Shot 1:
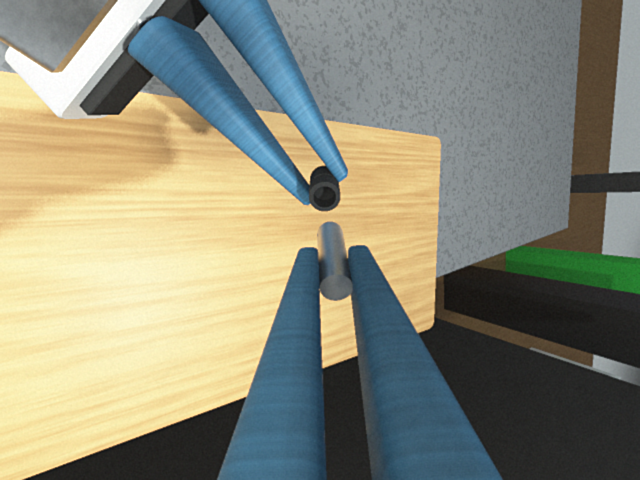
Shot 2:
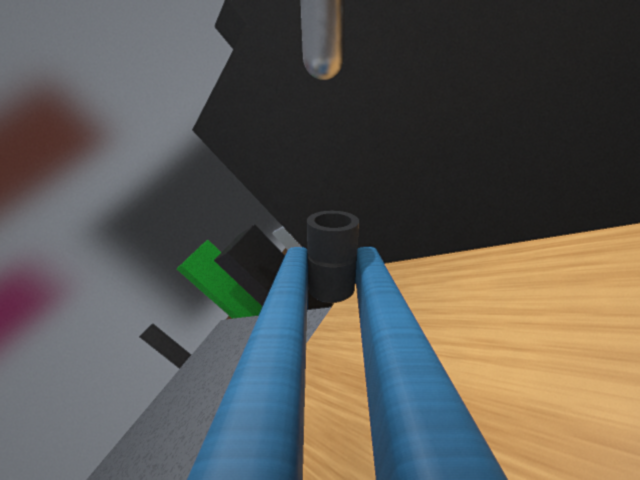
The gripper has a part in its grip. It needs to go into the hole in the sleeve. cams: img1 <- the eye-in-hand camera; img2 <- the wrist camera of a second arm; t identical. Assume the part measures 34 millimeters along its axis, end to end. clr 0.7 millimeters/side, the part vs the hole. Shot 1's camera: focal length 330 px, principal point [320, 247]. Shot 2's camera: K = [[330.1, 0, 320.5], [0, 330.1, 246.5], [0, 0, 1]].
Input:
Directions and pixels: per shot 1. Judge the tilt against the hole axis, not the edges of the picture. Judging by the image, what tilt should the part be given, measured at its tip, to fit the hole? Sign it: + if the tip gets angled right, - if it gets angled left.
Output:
2°
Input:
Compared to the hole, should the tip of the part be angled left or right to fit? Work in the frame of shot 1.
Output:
Right.
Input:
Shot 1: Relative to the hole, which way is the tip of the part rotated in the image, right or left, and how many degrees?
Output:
Left, 2 degrees
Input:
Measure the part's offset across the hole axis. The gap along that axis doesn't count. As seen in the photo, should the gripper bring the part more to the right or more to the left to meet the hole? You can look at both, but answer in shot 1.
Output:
It should bring it more to the left.
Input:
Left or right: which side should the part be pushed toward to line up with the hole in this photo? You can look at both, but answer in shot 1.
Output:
left
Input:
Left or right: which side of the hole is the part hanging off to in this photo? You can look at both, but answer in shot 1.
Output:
right
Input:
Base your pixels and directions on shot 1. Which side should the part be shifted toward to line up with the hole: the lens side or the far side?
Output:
the far side
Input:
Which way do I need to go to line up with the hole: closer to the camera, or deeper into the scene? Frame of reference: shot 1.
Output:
Deeper into the scene.
